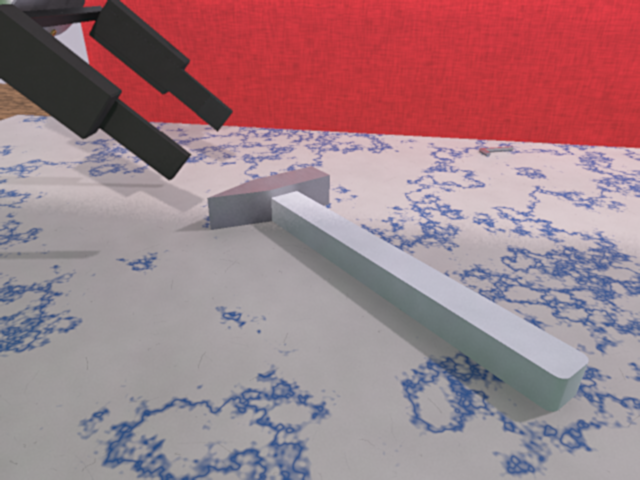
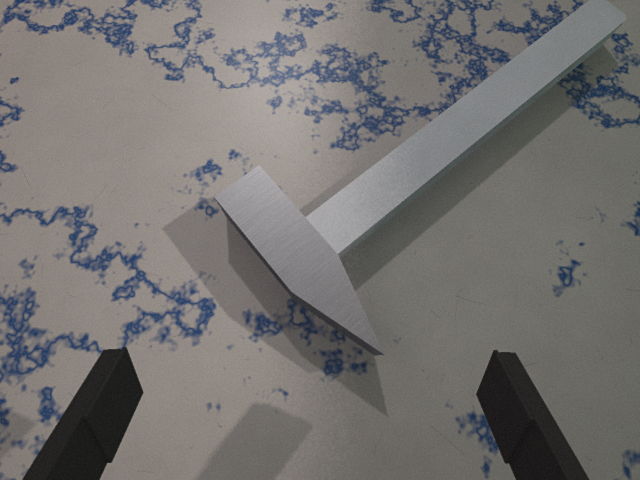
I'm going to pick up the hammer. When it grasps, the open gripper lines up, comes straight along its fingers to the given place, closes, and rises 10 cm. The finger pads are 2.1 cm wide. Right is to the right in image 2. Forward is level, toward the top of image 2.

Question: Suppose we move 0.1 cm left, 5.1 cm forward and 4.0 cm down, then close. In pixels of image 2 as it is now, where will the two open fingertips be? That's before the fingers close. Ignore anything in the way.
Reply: [193, 245] and [426, 248]

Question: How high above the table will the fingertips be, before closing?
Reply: 1.5 cm

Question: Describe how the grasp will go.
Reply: It swings in the fingers, since they grip too far from its center of mass.

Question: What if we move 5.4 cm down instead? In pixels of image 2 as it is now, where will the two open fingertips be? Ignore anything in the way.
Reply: [192, 366] and [429, 367]

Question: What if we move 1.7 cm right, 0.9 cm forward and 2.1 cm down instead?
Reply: [213, 341] and [499, 343]

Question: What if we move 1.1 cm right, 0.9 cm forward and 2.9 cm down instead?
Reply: [204, 342] and [476, 344]

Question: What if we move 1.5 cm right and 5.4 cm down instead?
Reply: [226, 366] and [463, 367]

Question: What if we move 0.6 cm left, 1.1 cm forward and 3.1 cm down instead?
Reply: [161, 338] and [429, 341]
